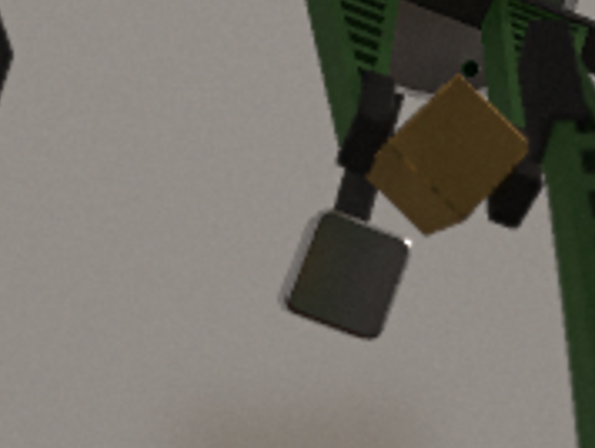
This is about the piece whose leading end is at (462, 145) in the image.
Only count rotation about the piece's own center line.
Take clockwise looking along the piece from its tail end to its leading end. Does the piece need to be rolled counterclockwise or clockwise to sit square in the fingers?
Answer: clockwise
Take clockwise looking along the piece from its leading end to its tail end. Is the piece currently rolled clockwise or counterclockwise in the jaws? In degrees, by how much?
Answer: clockwise, 25 degrees
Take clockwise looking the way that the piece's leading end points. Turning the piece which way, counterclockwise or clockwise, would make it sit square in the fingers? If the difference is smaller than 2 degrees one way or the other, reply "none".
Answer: clockwise
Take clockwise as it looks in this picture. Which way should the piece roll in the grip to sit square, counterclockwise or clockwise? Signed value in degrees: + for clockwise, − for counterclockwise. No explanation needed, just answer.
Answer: -25
